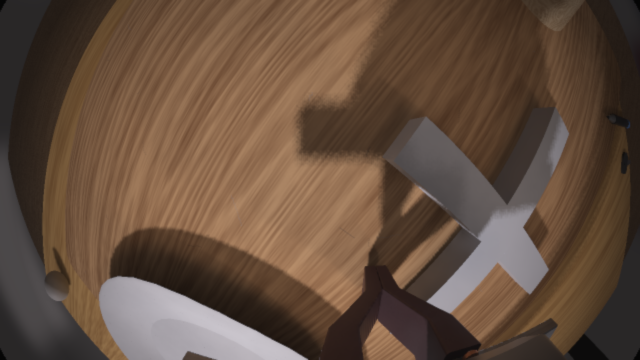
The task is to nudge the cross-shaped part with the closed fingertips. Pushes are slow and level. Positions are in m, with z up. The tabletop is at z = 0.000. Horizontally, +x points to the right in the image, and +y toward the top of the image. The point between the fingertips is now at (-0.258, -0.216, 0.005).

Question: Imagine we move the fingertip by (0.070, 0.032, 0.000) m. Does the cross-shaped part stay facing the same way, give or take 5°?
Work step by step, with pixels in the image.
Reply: The push goes from (373, 282) to (496, 218).
In the image, it goes mostly right.
The center of mass is at (493, 227). Projected to the push's height, it's at (488, 224).
The push's line passes through the center of mass.
Pushing right, through the center of mass, slides it with almost no turn.
Answer: Yes.

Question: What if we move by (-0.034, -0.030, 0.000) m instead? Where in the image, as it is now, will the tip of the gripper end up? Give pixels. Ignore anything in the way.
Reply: (308, 321)

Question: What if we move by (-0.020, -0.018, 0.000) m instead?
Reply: (334, 308)

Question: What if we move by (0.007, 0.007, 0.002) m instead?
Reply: (389, 273)
